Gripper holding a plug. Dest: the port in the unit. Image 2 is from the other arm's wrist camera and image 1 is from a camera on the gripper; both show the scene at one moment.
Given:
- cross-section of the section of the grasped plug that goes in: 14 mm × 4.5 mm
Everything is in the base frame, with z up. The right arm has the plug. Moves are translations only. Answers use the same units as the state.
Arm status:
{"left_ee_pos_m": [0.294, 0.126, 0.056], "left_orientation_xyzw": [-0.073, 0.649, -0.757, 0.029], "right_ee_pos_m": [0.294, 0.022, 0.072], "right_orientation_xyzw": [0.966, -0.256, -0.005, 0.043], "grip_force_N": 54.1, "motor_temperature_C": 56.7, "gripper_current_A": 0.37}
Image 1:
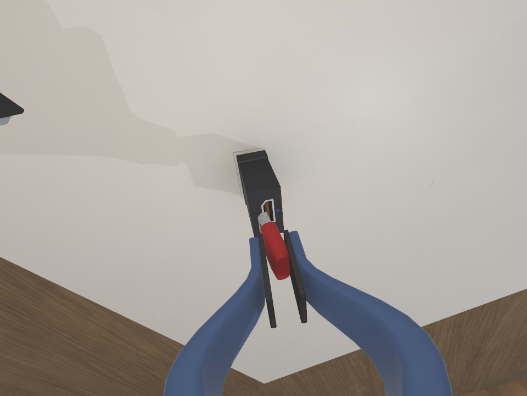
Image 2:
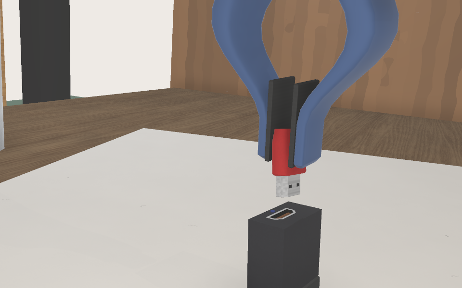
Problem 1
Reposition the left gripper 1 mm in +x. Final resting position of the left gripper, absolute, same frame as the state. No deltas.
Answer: [0.295, 0.126, 0.056]
